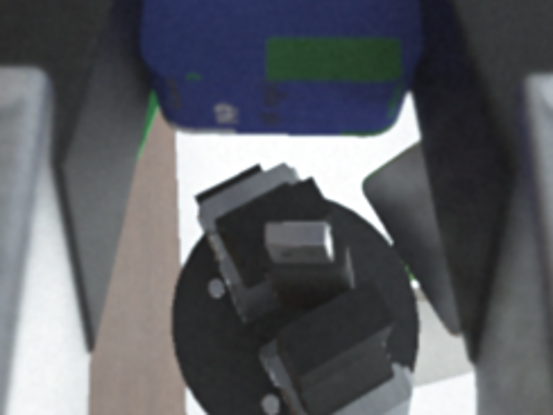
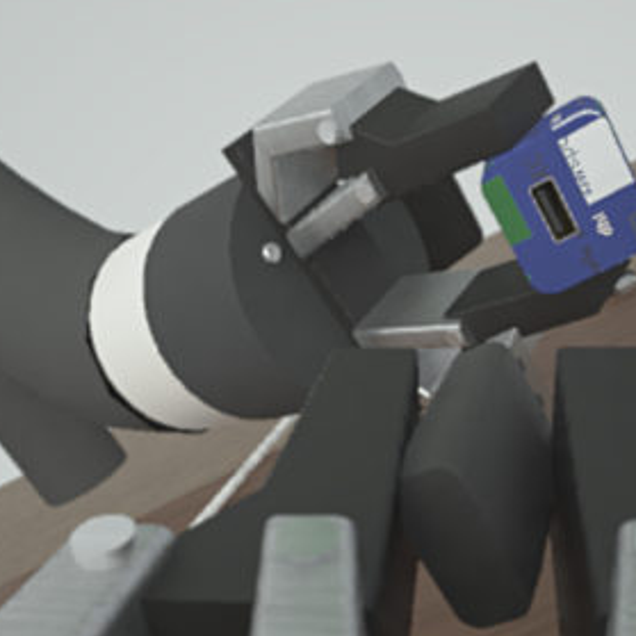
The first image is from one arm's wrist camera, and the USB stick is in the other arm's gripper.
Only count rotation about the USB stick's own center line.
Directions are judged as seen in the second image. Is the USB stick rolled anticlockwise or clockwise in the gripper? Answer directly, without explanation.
anticlockwise

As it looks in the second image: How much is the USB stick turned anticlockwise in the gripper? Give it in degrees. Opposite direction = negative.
28
